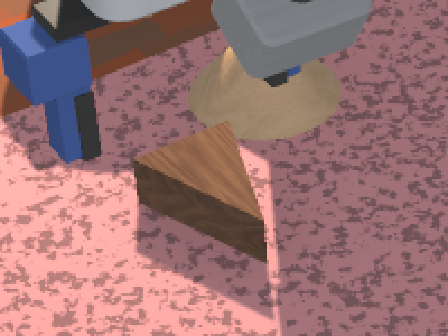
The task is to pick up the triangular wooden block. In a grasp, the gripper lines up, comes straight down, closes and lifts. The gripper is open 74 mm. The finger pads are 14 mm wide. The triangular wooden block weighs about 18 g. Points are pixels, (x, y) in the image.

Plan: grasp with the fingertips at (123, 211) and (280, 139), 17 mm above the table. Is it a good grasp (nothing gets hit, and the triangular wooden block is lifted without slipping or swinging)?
Yes
